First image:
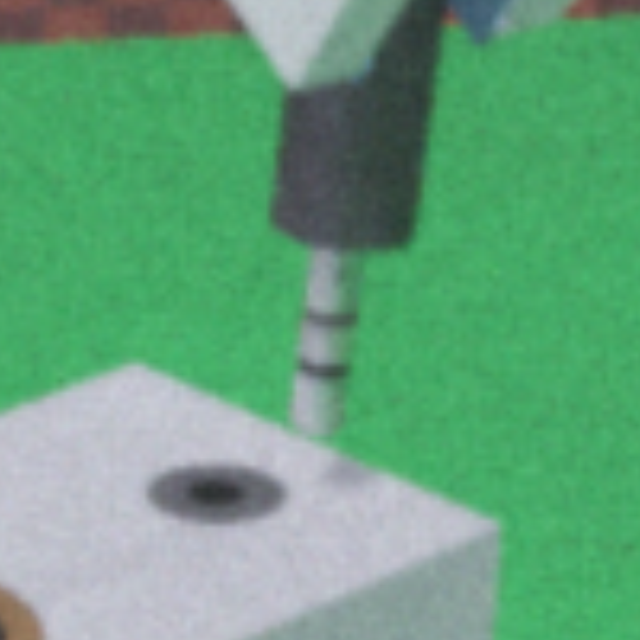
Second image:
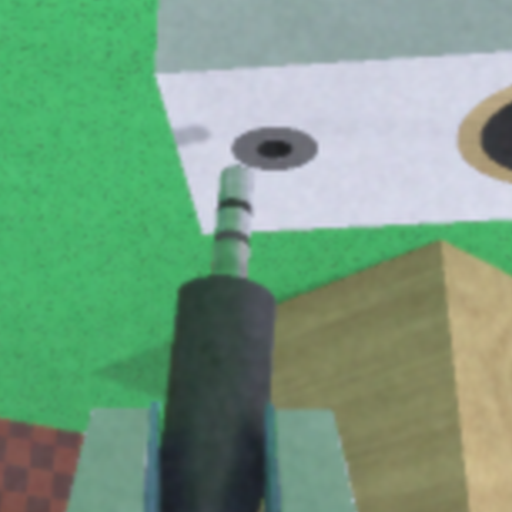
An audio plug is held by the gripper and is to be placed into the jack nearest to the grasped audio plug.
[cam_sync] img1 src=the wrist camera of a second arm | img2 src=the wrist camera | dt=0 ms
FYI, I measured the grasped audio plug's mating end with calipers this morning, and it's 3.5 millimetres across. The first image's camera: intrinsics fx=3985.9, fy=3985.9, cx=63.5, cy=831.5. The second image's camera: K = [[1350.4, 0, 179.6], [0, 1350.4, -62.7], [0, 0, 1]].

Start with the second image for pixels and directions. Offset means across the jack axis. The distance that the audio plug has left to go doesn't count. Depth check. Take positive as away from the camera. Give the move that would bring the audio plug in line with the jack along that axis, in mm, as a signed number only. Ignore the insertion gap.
+5.4
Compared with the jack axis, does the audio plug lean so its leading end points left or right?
Right
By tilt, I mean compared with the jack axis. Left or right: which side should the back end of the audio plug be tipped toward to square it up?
Right
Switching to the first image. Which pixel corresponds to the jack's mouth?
(216, 493)
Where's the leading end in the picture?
(316, 428)
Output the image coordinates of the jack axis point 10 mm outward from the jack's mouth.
(218, 353)
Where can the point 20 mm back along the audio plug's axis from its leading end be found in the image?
(353, 135)
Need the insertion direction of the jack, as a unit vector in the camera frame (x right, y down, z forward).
[0.00, 0.86, 0.51]
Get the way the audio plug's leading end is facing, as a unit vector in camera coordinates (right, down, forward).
[-0.09, 0.86, 0.50]
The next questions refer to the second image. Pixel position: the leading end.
(237, 170)
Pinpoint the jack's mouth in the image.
(274, 148)
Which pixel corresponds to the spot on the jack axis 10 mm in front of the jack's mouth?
(276, 234)
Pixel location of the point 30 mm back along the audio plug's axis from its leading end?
(211, 468)
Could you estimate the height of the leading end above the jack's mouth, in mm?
5.6 mm
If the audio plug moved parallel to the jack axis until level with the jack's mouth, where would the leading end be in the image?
(237, 122)
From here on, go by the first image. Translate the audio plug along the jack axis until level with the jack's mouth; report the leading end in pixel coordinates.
(313, 507)
